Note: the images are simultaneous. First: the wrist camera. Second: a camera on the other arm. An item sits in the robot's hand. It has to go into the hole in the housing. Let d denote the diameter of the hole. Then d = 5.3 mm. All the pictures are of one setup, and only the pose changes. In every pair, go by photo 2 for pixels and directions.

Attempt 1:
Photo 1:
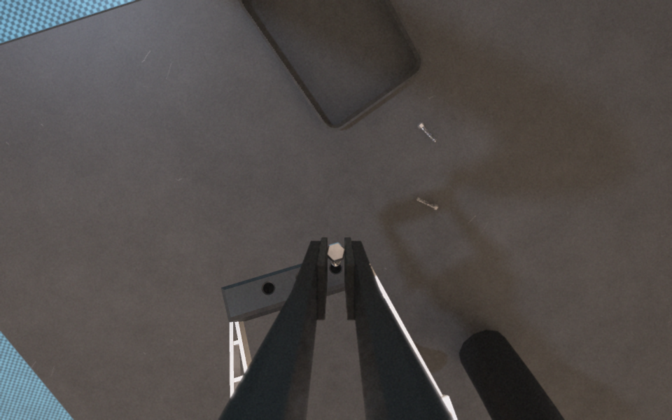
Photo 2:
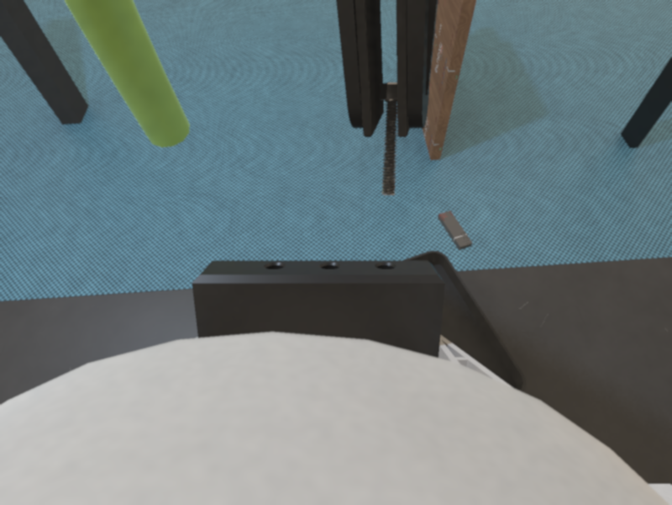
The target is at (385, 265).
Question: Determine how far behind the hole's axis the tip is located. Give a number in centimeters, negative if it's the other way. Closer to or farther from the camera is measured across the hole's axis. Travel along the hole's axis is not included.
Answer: 0.0
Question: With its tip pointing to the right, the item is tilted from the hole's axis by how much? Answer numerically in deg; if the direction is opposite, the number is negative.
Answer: 0
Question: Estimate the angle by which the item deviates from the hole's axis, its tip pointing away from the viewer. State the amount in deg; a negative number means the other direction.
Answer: 0
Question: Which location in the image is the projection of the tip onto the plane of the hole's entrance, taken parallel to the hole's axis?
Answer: (385, 265)

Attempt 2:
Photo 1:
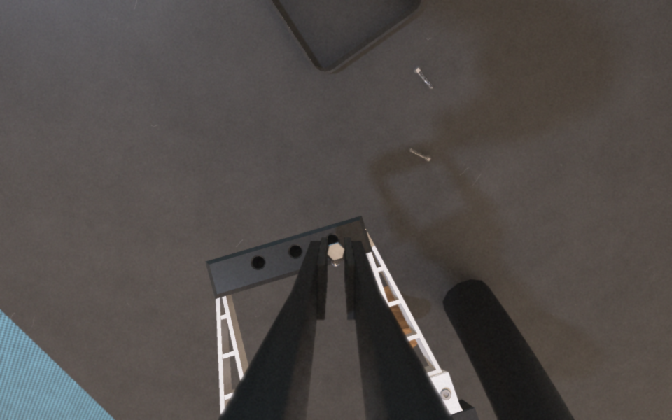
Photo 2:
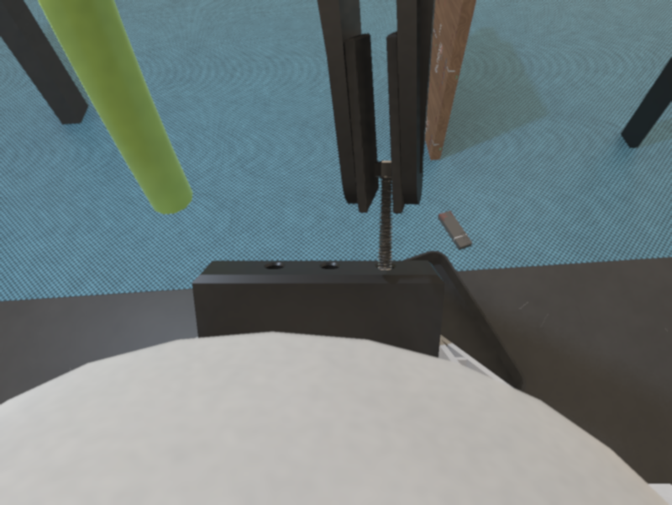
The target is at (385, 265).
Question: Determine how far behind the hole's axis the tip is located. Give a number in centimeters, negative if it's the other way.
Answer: -0.9
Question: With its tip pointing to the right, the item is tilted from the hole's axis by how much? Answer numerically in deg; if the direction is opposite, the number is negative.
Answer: 1
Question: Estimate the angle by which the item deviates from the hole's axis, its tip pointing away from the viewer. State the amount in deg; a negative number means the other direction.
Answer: -9
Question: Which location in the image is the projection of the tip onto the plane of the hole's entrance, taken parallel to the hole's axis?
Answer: (384, 276)

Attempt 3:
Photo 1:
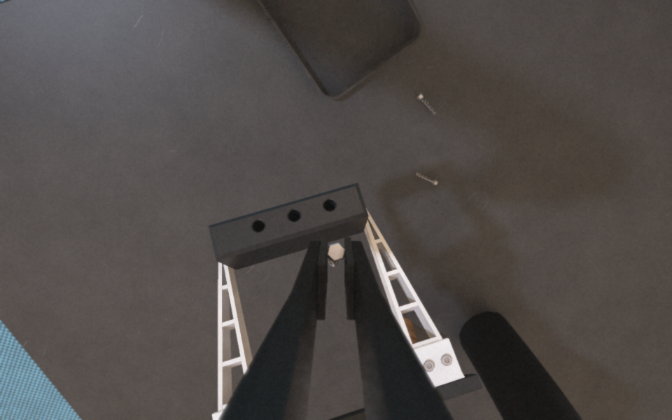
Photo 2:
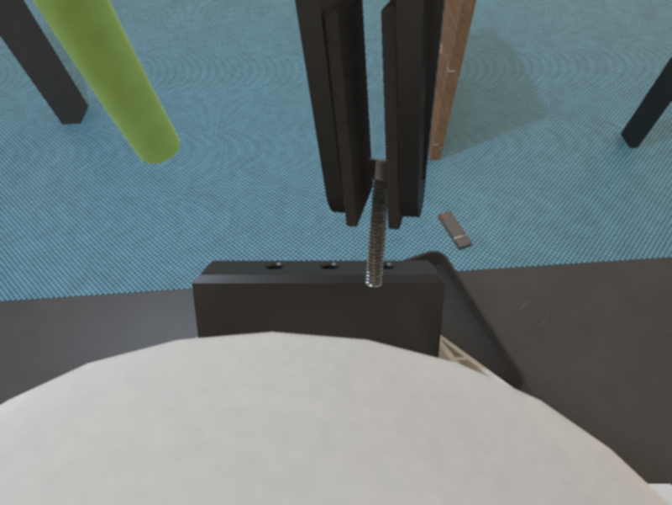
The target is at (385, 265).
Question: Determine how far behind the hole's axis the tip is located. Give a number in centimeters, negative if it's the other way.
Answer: -2.6
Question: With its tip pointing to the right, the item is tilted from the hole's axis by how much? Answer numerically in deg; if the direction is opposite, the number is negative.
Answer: -2
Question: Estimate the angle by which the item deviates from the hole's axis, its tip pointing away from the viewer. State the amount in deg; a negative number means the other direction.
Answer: 0
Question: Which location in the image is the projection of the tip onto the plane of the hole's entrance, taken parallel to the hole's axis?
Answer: (373, 300)

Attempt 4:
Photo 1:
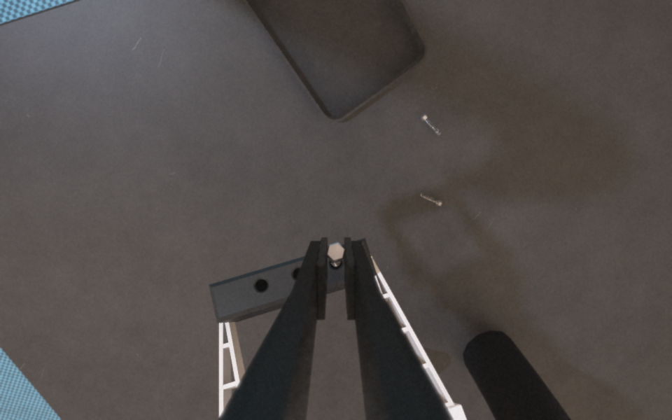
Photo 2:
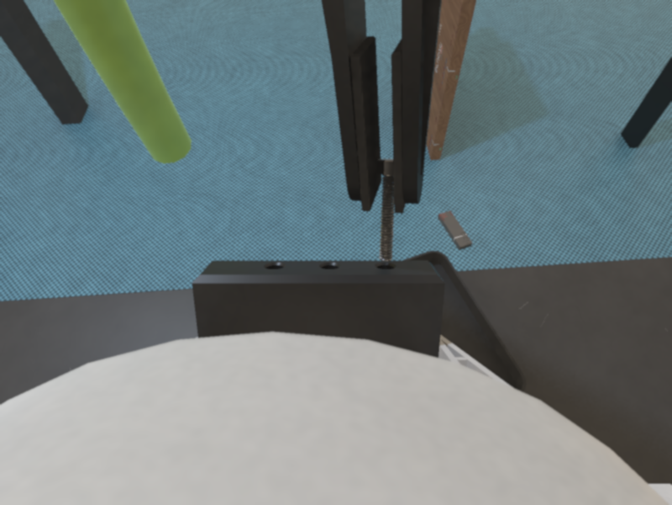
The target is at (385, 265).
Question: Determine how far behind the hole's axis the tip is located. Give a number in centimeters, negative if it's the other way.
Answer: 0.0
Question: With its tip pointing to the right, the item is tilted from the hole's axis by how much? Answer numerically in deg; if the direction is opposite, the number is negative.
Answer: 0
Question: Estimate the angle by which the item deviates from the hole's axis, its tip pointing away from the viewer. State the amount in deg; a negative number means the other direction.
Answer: 0
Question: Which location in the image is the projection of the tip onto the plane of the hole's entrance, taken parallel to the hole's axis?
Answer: (385, 265)

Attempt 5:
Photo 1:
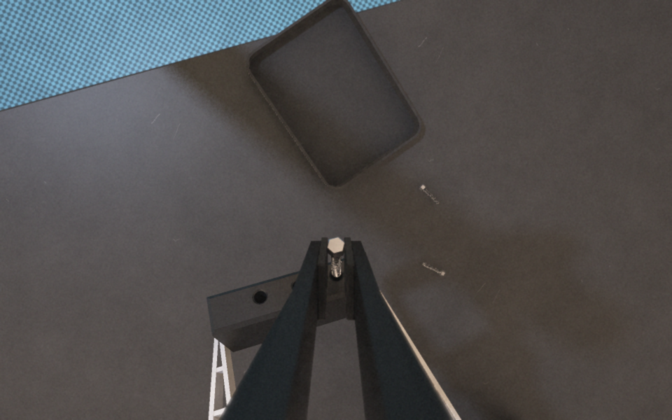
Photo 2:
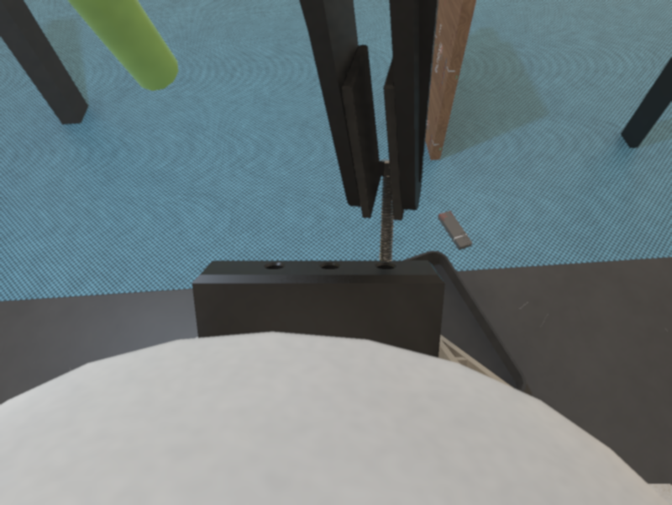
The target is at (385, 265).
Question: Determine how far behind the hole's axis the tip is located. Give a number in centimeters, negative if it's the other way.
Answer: 0.0
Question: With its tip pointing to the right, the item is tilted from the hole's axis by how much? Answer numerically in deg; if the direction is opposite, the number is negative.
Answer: 0
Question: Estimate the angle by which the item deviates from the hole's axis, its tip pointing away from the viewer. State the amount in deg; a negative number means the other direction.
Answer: 0
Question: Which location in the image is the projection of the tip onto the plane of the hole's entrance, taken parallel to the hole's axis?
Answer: (385, 265)

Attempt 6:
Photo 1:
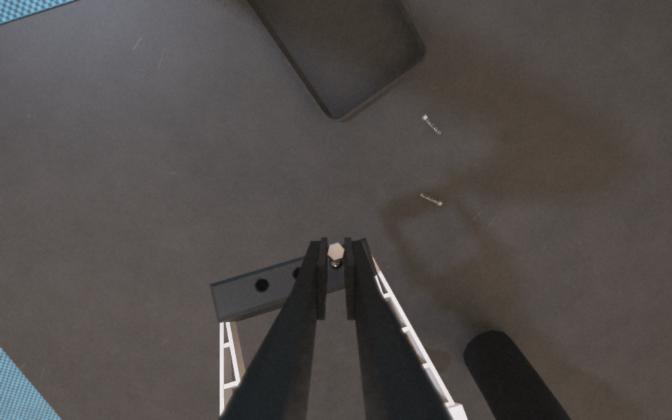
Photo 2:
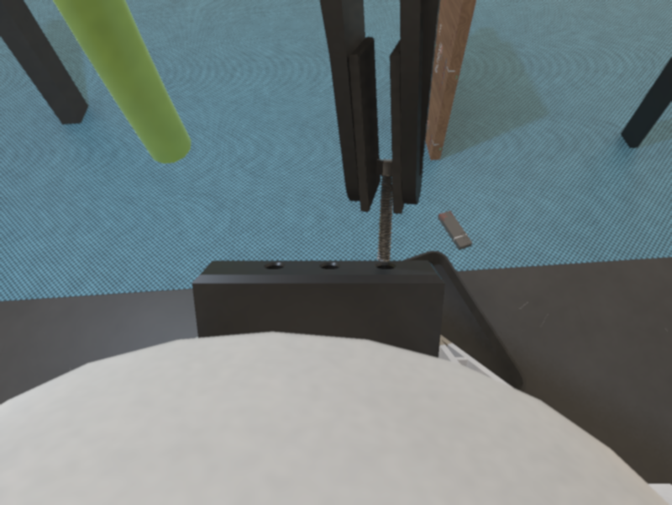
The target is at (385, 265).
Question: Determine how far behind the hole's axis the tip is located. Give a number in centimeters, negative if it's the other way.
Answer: 0.0
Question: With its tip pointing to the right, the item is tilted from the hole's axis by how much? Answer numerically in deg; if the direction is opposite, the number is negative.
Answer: -1
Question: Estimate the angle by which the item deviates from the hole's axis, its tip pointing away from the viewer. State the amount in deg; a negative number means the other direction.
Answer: 0
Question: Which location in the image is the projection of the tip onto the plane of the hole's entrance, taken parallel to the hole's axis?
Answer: (383, 265)
